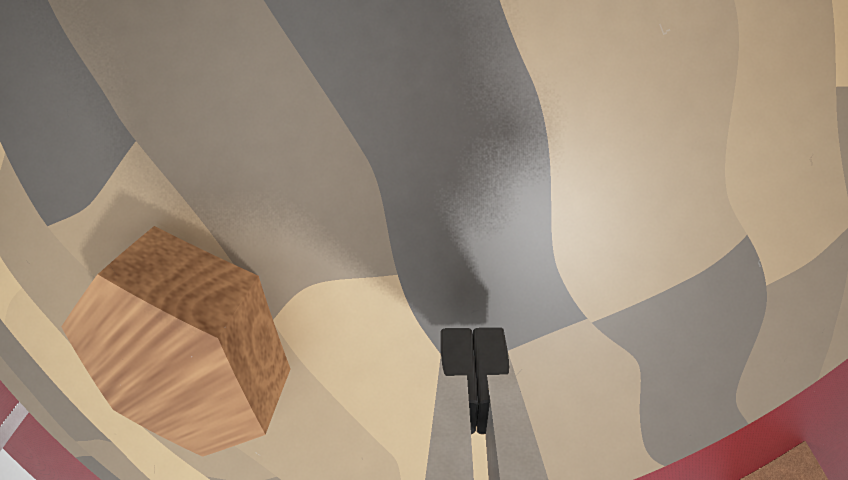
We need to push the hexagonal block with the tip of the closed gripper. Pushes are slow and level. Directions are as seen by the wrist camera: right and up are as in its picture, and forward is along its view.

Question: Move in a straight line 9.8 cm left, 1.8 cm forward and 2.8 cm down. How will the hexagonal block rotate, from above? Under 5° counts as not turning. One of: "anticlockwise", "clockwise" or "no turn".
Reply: clockwise

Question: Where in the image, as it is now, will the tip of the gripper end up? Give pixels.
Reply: (202, 392)

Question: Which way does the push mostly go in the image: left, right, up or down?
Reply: left

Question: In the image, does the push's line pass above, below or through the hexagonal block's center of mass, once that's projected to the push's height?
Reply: Below it
